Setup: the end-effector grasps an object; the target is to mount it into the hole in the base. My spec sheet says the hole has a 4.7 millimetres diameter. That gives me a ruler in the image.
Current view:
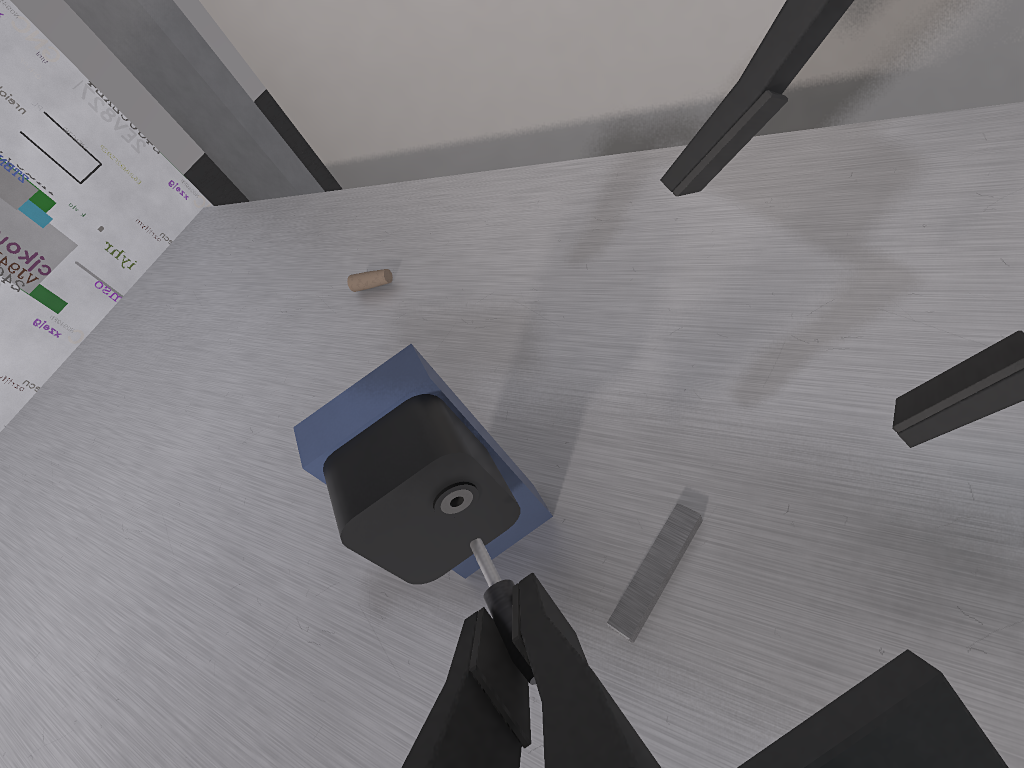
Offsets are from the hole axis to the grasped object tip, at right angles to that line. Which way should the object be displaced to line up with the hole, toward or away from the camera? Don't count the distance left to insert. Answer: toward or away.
toward
